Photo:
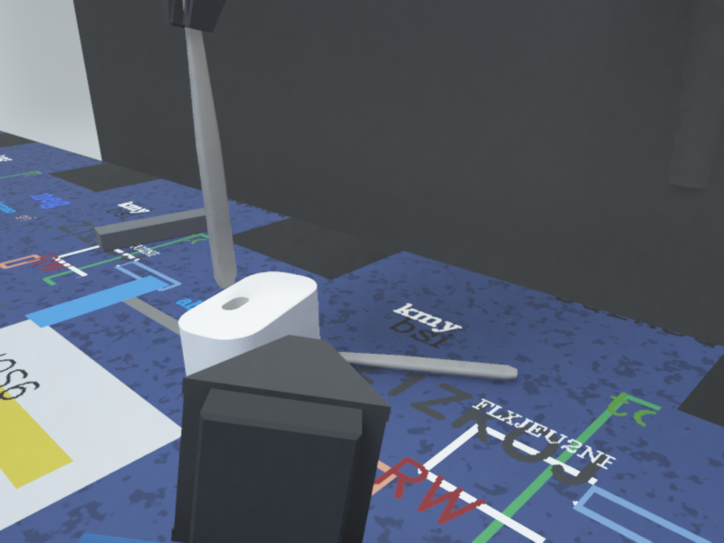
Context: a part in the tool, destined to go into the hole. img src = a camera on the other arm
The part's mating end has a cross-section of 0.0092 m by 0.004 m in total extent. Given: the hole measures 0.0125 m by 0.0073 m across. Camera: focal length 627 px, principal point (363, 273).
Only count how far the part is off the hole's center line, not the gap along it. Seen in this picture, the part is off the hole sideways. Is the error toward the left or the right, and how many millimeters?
Toward the left, 2 mm
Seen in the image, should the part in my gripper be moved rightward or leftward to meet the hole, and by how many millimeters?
Rightward, 2 mm
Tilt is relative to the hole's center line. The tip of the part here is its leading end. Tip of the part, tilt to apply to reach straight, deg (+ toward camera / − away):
-6°
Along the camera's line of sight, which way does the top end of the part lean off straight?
Away from the camera
